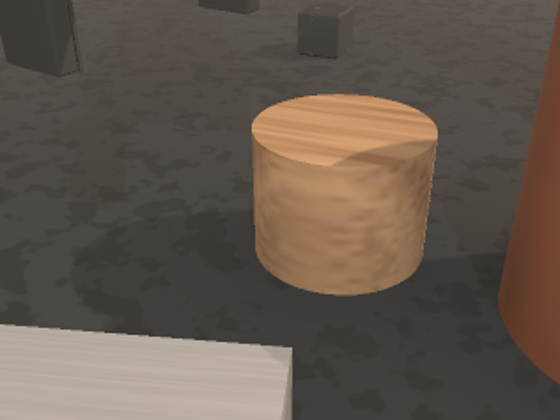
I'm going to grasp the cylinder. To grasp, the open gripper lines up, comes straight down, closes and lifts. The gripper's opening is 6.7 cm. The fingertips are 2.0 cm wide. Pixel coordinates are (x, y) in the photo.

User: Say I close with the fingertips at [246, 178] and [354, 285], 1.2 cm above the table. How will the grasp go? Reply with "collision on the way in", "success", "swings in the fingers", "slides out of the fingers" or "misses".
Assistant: success
